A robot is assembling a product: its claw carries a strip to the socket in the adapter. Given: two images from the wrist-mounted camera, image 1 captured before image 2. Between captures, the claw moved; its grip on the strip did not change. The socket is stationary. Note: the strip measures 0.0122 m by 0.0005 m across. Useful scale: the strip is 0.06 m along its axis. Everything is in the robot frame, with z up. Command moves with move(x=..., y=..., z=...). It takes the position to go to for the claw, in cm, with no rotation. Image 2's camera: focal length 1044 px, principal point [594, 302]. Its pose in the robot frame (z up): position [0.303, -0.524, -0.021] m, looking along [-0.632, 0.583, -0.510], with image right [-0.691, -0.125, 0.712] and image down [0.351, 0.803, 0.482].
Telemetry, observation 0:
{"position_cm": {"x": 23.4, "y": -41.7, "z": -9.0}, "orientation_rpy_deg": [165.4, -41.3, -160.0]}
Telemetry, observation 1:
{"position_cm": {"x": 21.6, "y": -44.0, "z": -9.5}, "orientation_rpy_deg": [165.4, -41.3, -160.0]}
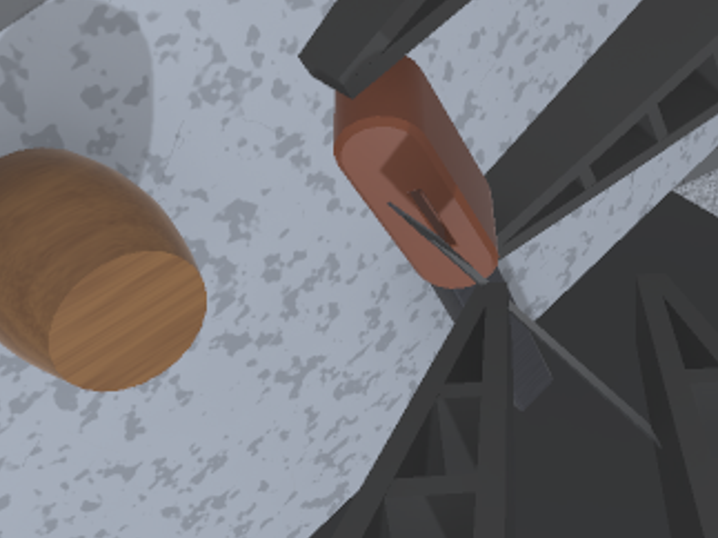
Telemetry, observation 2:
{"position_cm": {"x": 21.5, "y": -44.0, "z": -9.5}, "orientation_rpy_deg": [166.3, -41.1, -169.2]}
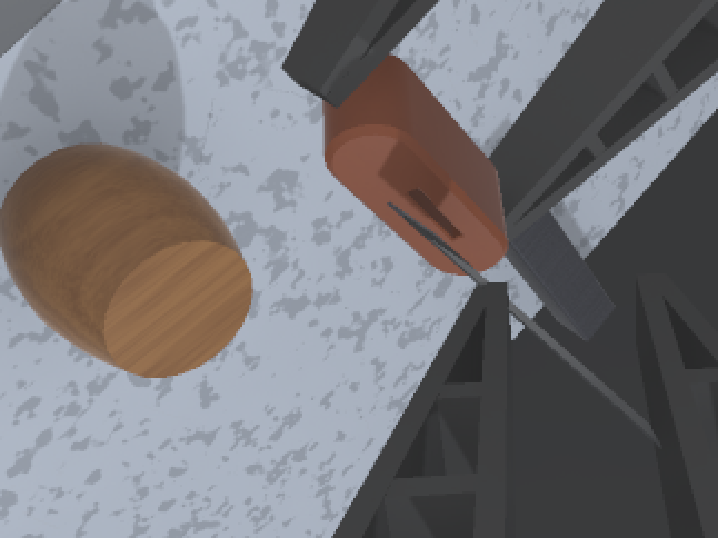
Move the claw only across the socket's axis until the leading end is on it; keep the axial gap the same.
move(x=21.1, y=-43.7, z=-9.4)
